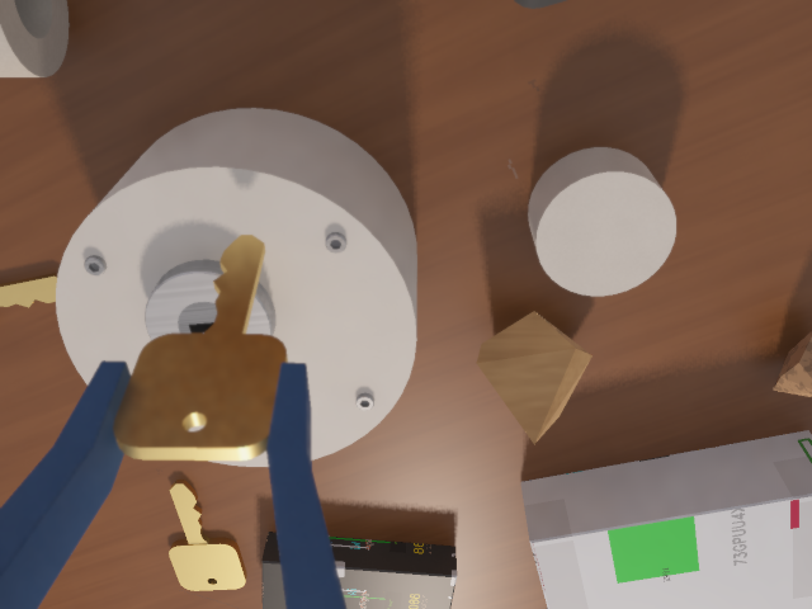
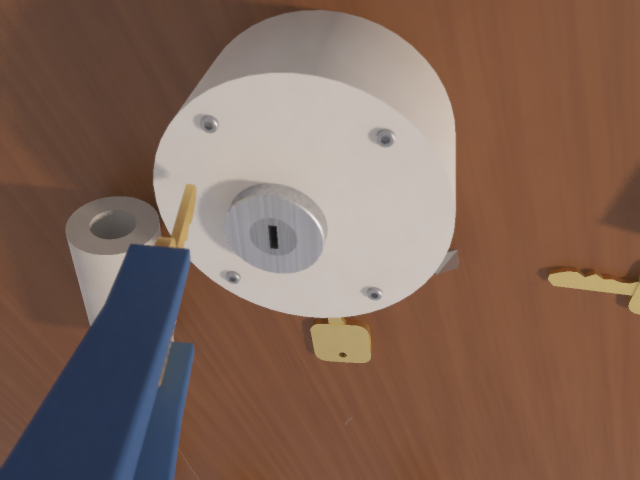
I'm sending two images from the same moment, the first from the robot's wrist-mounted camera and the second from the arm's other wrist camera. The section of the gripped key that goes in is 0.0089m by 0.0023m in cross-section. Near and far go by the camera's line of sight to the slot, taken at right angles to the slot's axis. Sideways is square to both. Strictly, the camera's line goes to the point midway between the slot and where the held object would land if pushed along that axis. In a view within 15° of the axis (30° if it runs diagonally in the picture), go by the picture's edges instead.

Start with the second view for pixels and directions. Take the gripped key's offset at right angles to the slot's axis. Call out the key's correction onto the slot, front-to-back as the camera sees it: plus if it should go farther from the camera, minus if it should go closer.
+4.3 mm
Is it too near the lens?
Yes
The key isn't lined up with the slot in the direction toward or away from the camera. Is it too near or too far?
Too near
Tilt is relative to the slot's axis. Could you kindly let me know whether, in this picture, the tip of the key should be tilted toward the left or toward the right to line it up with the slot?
The tip should be tilted toward the right.
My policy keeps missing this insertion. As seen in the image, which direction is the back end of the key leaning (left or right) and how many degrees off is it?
Right, 9 degrees
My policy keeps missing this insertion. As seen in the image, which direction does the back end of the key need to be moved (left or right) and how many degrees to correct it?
Left, 9 degrees
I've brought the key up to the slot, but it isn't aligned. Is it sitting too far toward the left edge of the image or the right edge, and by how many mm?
The left edge, 27.4 mm
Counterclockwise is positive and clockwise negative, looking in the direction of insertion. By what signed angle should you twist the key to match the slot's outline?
+7°
